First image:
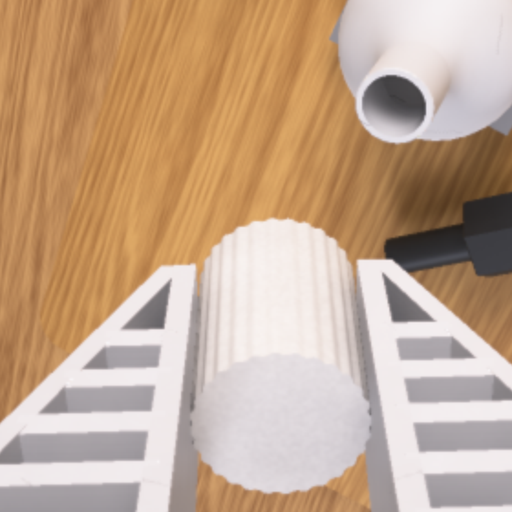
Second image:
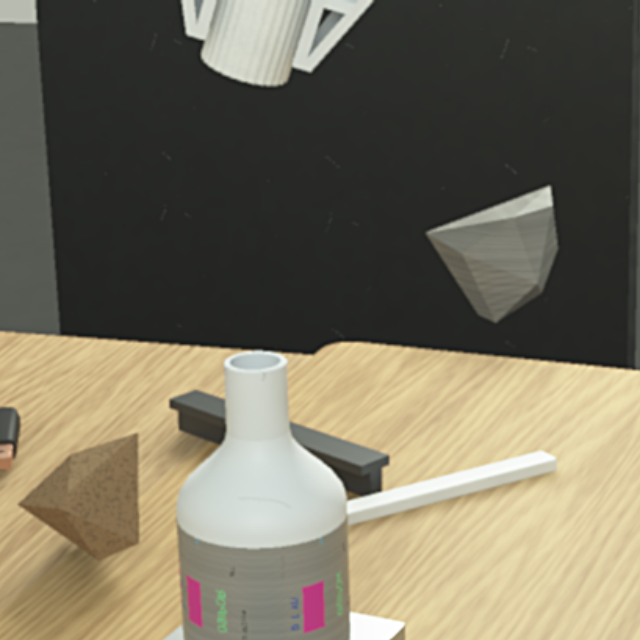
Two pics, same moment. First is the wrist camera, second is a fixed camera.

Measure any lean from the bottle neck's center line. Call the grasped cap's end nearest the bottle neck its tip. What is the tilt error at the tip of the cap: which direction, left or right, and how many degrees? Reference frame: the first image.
Left, 19°
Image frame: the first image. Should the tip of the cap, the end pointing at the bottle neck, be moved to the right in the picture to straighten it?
Yes
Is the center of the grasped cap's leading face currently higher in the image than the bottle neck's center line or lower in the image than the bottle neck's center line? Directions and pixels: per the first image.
higher
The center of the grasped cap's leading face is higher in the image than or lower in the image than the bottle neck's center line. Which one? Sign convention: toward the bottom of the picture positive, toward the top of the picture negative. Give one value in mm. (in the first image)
-0.7
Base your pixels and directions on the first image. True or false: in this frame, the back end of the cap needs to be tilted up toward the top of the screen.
True
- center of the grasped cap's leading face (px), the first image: [277, 284]
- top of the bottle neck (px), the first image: [393, 106]
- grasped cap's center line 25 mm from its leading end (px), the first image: [280, 403]
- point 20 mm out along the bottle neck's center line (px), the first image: [369, 143]
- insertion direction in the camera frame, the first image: [0.31, -0.35, 0.88]
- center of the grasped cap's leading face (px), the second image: [244, 66]
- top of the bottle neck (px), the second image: [255, 361]
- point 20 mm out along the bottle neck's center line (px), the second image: [251, 285]
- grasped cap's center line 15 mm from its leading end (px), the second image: [261, 8]
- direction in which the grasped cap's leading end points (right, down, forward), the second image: [-0.26, 0.86, 0.44]
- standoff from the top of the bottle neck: 75.2 mm
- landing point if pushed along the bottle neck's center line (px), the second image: [257, 360]
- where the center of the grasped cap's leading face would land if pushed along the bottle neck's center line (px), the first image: [396, 103]
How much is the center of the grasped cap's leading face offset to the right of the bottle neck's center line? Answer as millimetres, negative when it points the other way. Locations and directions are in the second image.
0.5
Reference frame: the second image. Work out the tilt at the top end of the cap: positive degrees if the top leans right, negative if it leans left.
+18°
